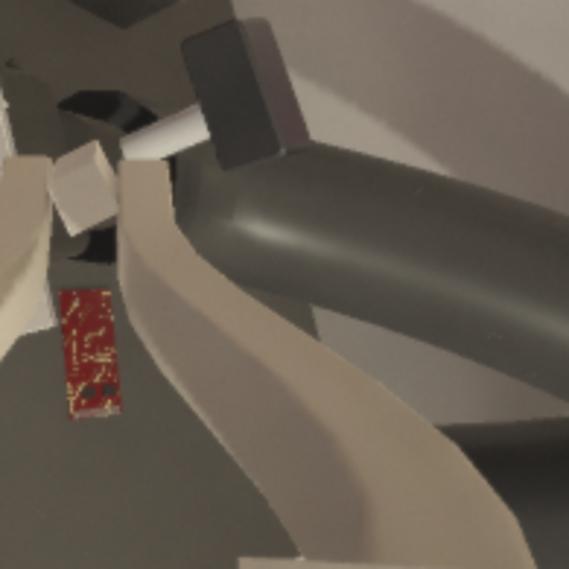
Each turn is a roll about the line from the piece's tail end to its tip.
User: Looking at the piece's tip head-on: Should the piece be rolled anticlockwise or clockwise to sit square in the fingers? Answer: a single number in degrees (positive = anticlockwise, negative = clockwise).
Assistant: 28
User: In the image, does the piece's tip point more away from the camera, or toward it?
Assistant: away
